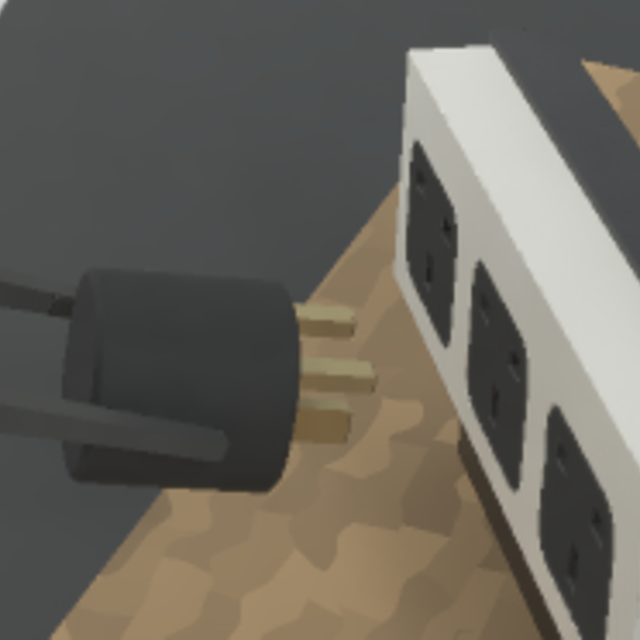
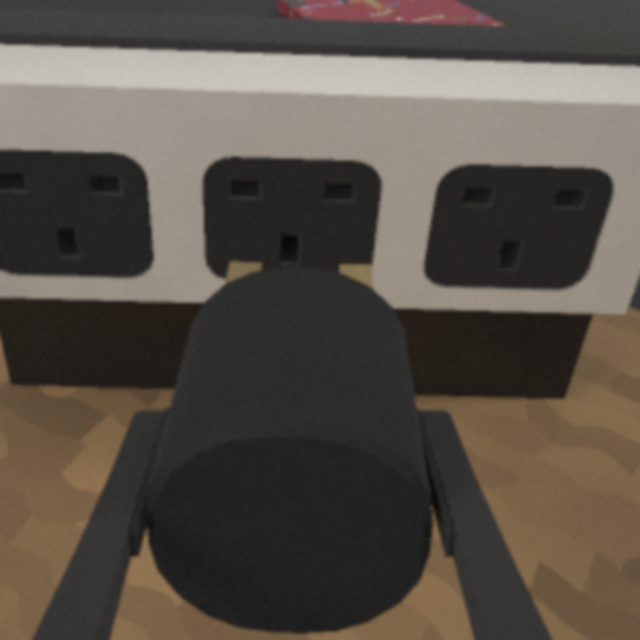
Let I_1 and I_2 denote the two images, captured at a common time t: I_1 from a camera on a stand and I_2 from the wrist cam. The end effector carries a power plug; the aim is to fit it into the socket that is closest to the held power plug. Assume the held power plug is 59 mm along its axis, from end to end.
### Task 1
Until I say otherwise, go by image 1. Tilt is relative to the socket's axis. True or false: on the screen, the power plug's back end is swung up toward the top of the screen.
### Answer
True
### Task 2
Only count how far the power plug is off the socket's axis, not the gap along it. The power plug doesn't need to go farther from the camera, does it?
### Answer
Yes, it does.
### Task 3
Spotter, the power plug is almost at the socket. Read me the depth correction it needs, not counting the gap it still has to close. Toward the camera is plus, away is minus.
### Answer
-1.7 mm
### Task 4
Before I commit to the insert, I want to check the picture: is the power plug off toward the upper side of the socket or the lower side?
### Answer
It's off toward the lower side in the picture.
